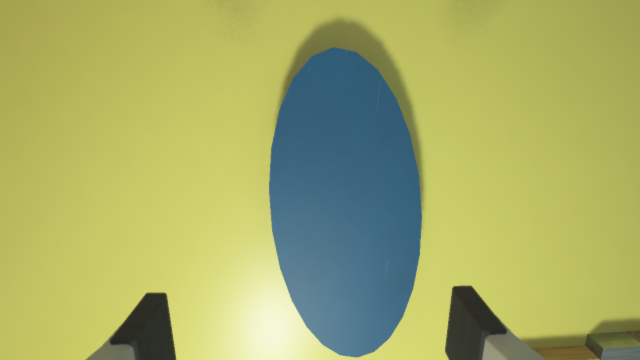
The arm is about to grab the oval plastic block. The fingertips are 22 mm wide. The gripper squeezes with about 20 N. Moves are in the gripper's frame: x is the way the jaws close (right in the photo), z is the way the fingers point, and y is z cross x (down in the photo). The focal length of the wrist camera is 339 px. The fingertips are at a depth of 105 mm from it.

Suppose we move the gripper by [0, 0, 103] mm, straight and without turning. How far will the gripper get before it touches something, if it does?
About 85 mm

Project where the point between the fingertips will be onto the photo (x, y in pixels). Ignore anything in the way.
[310, 206]

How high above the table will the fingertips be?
-7 mm

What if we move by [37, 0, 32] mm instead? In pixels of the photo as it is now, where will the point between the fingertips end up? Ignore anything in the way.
[401, 266]
